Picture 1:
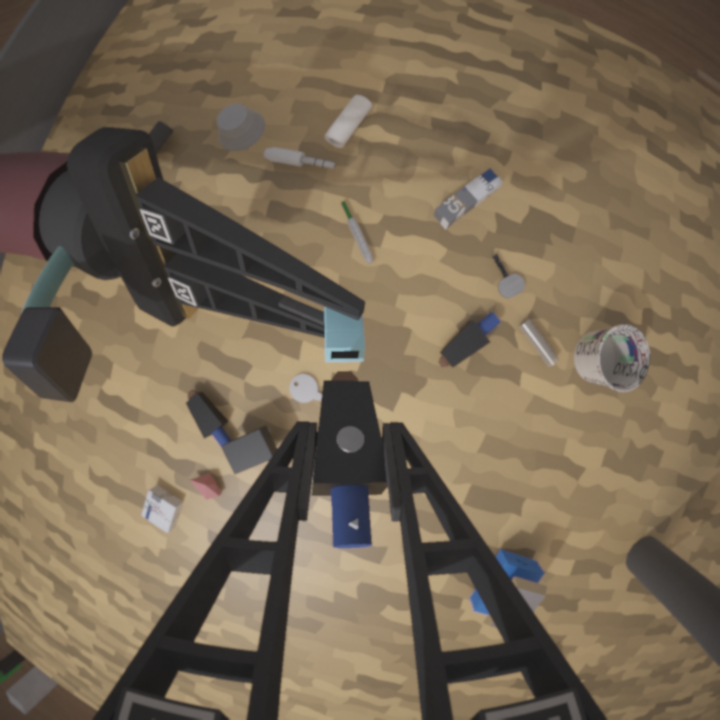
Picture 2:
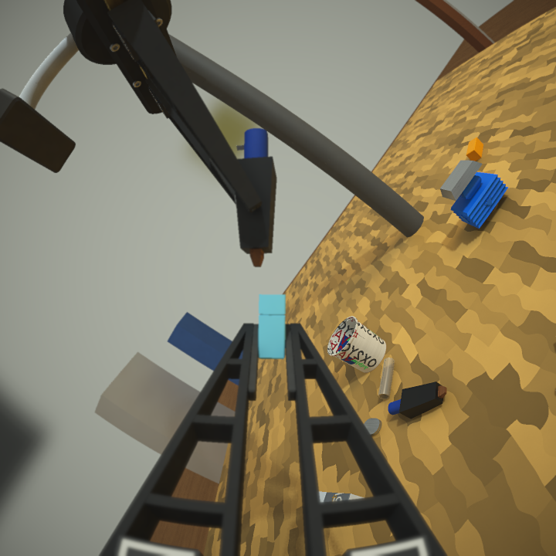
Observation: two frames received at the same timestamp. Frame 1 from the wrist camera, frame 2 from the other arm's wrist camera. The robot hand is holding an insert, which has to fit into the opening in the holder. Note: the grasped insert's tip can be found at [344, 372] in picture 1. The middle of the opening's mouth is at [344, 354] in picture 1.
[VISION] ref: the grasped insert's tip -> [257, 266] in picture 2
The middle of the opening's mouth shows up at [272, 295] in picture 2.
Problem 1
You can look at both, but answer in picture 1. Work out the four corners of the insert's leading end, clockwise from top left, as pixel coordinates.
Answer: [337, 370], [351, 371], [350, 374], [336, 374]

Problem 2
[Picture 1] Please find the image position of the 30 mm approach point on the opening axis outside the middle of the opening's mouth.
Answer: [348, 430]

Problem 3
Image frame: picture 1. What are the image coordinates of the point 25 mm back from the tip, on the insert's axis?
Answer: [347, 440]

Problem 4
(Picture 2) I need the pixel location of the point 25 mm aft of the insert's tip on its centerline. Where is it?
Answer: [256, 205]

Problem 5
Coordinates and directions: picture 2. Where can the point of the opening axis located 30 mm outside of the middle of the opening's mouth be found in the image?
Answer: [273, 220]

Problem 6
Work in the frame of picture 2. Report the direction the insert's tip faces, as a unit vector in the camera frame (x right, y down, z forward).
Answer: [0.02, 1.00, -0.07]

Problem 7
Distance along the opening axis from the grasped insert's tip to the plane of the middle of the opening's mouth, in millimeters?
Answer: 11.0 mm

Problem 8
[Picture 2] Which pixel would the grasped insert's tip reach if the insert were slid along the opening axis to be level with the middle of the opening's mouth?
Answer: [256, 294]

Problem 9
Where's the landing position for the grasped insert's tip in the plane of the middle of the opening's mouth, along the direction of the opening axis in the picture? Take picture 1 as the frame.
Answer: [342, 345]

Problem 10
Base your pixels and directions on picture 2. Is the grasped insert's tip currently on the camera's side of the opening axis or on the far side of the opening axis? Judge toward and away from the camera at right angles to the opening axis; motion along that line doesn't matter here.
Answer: Camera's side

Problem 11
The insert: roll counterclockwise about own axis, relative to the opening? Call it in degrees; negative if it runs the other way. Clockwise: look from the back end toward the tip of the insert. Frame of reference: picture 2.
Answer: -4

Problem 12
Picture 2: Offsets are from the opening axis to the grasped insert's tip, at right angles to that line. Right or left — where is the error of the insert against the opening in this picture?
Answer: Left

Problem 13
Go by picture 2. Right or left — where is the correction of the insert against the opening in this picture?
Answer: Right

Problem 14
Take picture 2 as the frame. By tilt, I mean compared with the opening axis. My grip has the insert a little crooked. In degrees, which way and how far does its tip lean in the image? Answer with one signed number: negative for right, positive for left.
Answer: -2°

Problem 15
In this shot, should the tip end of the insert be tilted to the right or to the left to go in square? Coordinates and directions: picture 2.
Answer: It should be tilted to the left.

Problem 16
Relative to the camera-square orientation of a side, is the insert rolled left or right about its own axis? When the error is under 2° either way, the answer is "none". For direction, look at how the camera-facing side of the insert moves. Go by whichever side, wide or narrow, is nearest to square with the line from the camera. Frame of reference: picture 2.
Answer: Left
